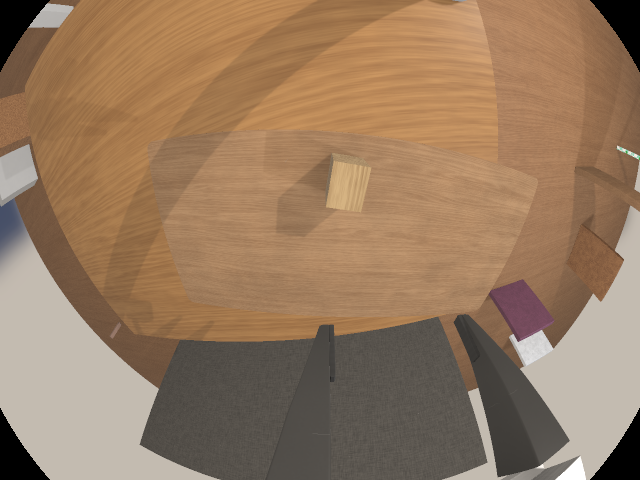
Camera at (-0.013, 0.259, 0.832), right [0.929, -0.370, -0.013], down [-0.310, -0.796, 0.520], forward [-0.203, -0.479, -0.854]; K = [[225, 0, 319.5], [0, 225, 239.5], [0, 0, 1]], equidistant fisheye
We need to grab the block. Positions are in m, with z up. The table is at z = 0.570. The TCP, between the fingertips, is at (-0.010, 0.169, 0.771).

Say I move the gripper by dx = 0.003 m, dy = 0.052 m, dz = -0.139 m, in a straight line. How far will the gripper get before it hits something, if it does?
All the way

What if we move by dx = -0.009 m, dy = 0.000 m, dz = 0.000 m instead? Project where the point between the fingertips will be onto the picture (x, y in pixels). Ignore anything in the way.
(381, 329)

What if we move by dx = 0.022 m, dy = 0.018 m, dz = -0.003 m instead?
(440, 278)
